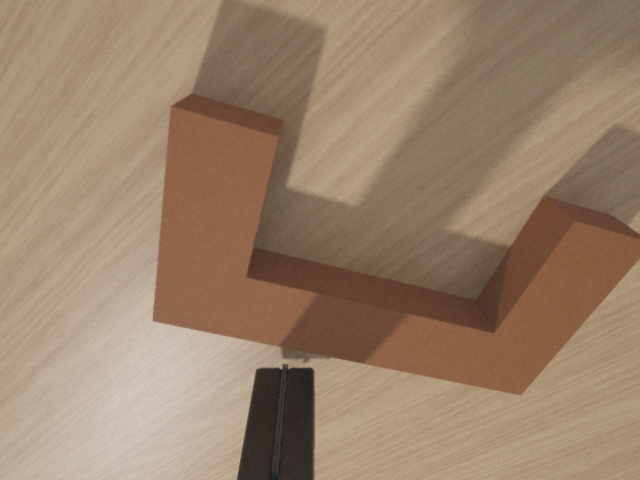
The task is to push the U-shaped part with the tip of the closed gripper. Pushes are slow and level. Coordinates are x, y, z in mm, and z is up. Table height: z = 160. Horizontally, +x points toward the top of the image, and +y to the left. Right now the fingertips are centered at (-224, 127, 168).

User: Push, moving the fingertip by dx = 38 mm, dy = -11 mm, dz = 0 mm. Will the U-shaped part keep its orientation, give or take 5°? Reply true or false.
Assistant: false
